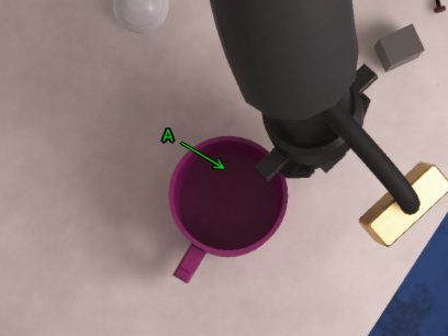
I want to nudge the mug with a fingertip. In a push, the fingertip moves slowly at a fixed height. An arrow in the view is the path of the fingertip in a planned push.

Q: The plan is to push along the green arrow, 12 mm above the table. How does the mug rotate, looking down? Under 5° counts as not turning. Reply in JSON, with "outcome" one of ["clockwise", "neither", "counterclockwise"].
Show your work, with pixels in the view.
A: The push goes from (181, 143) to (223, 167).
In the view, it goes mostly right.
The center of mass is at (224, 206).
The push's line passes above the center of mass.
Pushing right, above the center of mass, turns it clockwise.
Answer: {"outcome": "clockwise"}
